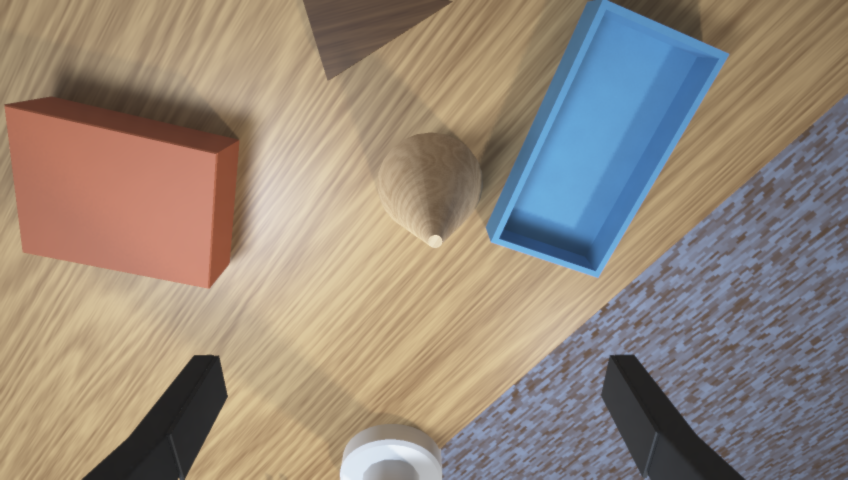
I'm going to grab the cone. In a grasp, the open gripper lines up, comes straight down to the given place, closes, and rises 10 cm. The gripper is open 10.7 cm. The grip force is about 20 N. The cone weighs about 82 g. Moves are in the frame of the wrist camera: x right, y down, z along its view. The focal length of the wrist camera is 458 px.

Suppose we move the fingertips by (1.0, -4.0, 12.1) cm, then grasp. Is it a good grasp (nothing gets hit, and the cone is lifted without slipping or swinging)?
Yes.

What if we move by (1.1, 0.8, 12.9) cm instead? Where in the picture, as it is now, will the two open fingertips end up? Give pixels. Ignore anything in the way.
(344, 322) and (534, 322)

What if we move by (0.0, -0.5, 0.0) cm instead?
(224, 356) and (604, 356)

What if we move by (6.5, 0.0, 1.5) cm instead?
(453, 361) and (791, 360)

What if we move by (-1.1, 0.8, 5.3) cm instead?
(255, 357) and (525, 357)

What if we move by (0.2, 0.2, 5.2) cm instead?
(287, 342) and (558, 342)

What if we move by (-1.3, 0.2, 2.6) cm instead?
(220, 358) and (537, 357)

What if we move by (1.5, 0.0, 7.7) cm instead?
(333, 324) and (571, 324)
